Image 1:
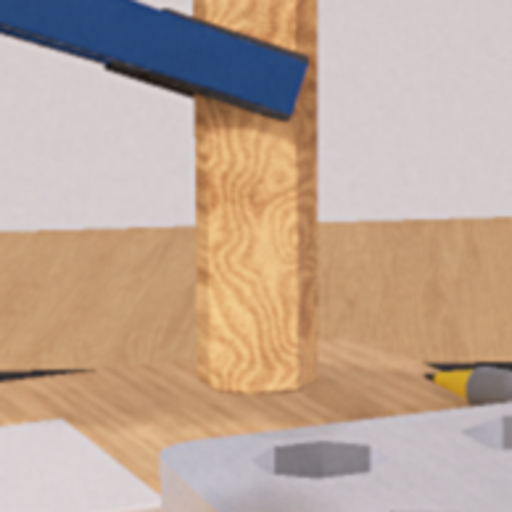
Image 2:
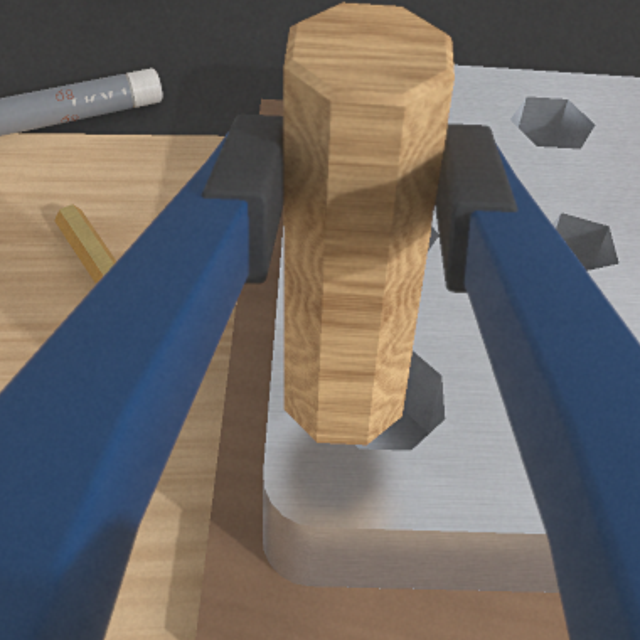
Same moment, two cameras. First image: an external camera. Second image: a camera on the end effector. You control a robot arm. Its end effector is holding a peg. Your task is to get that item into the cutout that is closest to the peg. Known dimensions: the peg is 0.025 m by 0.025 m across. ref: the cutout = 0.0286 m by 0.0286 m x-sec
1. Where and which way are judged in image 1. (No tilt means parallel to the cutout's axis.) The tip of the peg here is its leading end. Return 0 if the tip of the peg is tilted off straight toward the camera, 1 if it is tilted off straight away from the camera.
0

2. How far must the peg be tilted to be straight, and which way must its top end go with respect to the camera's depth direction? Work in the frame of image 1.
2 degrees, top end toward the camera

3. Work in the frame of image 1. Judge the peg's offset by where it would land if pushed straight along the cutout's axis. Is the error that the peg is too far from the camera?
Yes

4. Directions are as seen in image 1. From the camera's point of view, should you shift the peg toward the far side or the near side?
The near side

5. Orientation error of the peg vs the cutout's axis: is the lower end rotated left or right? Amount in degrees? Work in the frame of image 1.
Left, 1°
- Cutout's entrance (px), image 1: [319, 459]
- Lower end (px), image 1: [257, 384]
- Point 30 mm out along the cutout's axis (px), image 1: [316, 328]
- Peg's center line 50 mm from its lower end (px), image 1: [256, 161]
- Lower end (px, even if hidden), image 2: [344, 395]
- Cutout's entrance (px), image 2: [384, 394]
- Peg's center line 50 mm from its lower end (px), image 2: [356, 237]
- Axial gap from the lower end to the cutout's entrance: 16.1 mm
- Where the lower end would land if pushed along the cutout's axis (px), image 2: [339, 433]
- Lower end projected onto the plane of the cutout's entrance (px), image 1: [260, 452]

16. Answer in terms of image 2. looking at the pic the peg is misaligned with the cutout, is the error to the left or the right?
to the left

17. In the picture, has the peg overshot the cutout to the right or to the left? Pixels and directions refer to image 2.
It has overshot to the left.
